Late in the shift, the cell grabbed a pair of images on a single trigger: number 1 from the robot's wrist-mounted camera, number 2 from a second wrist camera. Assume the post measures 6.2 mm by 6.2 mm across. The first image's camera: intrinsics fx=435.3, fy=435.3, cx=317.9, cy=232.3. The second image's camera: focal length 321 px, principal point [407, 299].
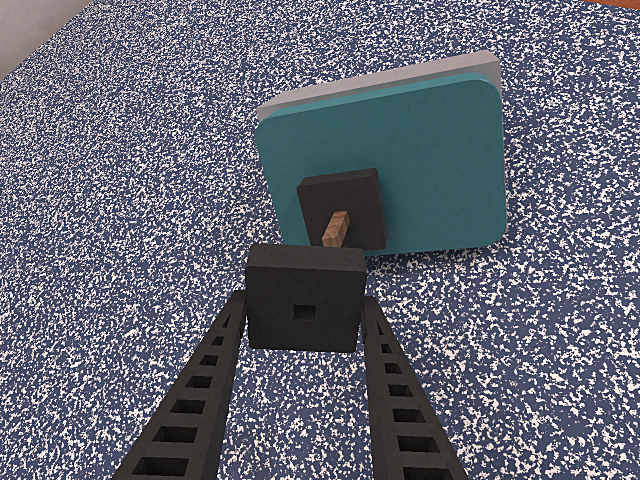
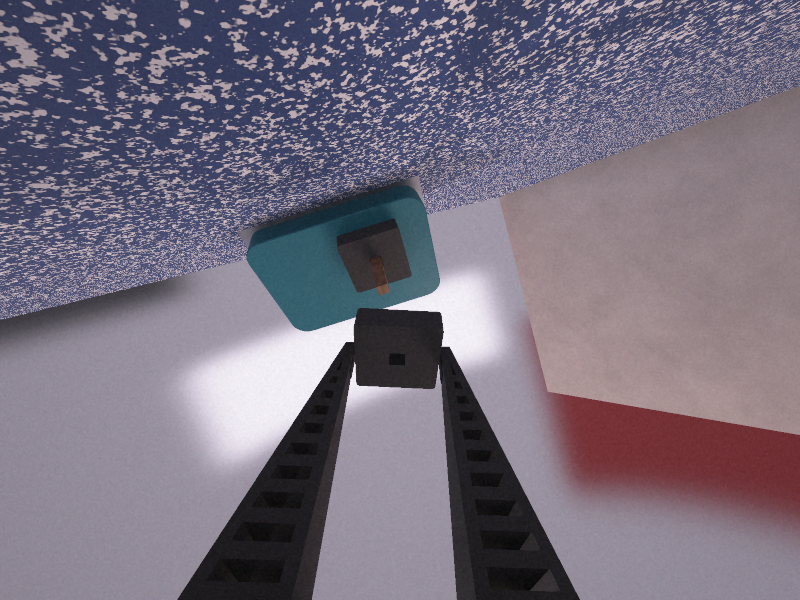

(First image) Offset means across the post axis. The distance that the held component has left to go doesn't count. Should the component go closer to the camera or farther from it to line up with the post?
Farther
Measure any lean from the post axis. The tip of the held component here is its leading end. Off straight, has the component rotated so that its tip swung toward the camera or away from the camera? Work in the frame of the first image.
Toward the camera
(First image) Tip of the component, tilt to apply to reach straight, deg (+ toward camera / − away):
-2.6°
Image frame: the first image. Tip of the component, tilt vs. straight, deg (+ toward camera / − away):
2.6°
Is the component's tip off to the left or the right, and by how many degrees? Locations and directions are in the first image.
The left, 13.8°
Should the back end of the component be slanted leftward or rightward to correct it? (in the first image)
It should be slanted leftward.
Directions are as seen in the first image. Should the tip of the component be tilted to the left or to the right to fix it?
The tip should be tilted to the right.
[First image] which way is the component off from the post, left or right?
left
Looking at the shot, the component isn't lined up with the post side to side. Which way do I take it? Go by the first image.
Right
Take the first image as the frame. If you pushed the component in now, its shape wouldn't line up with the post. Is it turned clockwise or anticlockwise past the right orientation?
It's turned clockwise past it.
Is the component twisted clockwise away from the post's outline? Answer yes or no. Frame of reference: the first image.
Yes
